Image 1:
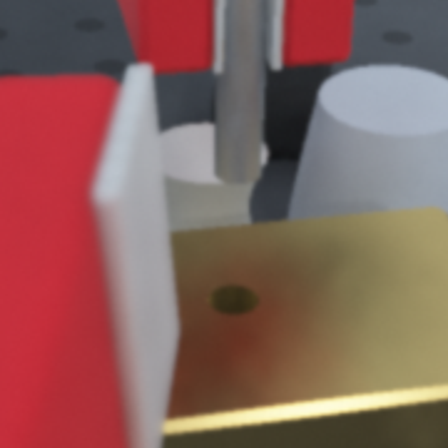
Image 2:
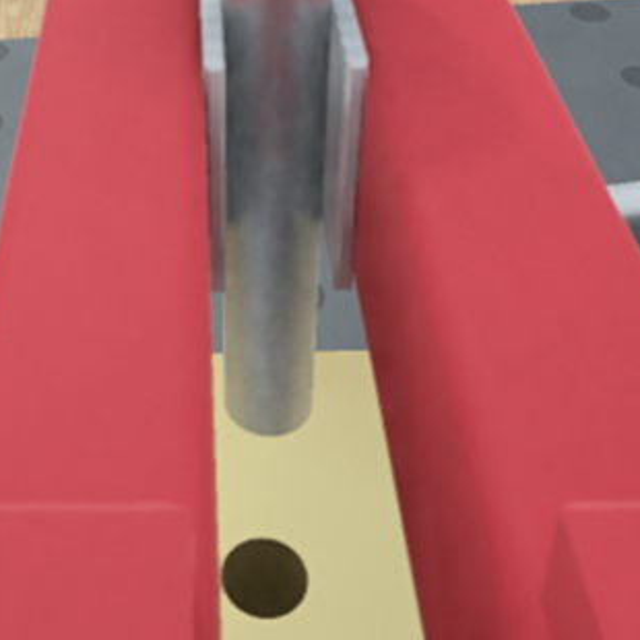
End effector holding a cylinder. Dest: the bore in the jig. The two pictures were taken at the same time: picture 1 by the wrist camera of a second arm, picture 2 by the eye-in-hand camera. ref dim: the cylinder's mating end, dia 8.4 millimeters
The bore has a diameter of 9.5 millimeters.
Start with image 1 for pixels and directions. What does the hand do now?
It's lined up and straight, so guide it straight in.
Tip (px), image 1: (237, 172)
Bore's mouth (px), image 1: (233, 299)
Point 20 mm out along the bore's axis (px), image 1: (236, 207)
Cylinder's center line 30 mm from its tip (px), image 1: (241, 17)
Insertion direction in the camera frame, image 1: [-0.04, 0.88, 0.48]
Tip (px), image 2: (267, 400)
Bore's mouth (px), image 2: (264, 576)
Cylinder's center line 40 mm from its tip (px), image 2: (275, 41)
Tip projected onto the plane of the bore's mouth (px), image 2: (264, 576)
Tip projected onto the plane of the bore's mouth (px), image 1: (233, 299)
